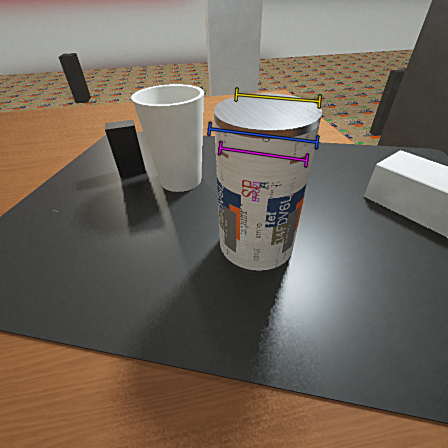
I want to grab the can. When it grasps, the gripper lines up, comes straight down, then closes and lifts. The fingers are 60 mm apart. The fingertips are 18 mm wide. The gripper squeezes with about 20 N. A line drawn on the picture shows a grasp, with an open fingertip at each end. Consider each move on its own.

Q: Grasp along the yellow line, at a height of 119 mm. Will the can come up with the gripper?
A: No.

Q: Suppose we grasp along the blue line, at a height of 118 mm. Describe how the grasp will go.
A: It slips out as the fingers close.
